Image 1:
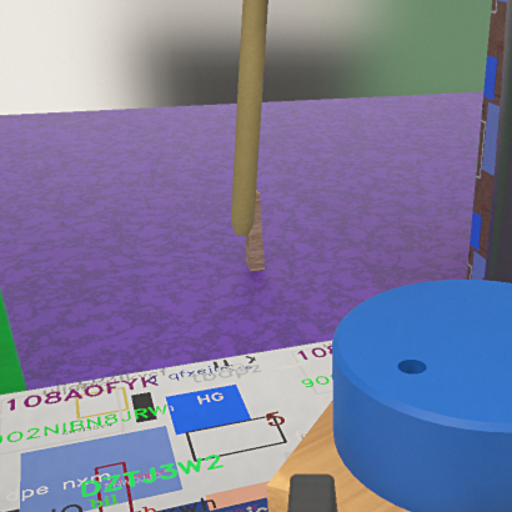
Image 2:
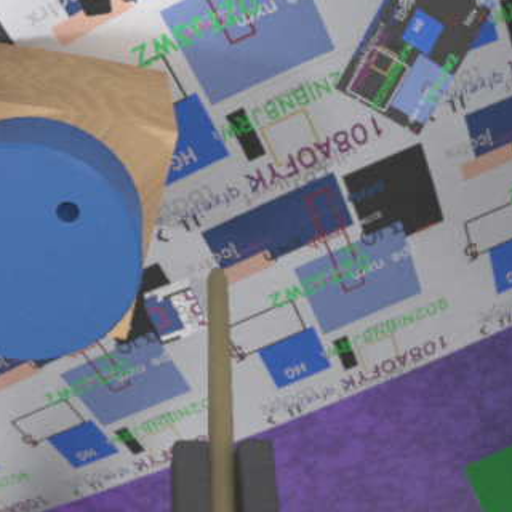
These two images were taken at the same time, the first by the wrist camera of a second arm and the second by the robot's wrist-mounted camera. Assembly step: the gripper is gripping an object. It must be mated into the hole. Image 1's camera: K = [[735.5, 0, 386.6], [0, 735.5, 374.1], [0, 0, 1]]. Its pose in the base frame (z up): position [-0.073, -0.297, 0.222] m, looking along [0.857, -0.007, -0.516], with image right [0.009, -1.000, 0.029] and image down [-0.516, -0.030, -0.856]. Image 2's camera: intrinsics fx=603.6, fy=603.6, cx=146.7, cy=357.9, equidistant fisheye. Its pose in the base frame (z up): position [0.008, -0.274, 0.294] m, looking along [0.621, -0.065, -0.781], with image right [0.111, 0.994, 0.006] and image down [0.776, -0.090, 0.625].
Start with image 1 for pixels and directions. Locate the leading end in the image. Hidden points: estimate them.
(241, 234)

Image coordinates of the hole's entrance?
(412, 366)

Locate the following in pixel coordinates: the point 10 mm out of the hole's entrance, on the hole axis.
(414, 329)

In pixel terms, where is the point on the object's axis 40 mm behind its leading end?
(252, 46)

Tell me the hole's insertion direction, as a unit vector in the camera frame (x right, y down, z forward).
[-0.03, 0.86, 0.52]

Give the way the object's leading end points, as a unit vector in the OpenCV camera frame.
[-0.12, 0.95, 0.29]

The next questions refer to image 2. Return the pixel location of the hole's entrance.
(67, 212)

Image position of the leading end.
(217, 271)

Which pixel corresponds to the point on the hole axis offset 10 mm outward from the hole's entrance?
(64, 227)

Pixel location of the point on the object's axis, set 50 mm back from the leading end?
(221, 445)

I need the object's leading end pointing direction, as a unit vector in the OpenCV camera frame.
[0.05, -0.80, 0.59]

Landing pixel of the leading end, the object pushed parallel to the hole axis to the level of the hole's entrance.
(206, 222)

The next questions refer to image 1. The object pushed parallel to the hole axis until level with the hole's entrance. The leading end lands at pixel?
(250, 345)

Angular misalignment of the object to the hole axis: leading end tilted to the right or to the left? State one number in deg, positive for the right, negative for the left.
-6

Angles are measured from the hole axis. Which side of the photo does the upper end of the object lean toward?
The right.

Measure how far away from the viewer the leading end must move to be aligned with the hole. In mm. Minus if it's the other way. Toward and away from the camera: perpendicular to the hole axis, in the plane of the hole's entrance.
-11

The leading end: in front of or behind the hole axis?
Behind

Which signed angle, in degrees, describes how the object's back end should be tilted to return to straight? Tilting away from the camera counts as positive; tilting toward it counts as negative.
-14°

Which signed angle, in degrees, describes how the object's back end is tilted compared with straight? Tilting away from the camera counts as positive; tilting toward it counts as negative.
+14°
